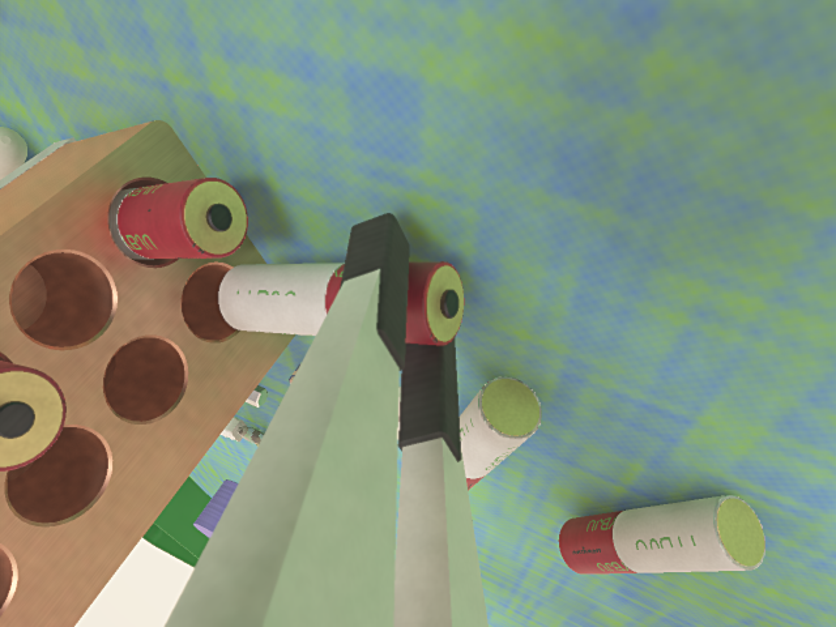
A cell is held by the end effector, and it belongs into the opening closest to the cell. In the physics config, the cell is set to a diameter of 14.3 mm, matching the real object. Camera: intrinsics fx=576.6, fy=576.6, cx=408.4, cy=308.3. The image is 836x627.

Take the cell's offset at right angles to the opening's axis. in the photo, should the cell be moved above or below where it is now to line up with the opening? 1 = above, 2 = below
2
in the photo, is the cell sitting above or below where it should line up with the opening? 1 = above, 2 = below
1
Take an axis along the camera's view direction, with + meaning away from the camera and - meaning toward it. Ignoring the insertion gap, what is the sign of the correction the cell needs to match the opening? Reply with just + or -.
-
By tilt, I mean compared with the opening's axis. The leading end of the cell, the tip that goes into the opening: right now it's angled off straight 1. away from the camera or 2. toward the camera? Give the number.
2
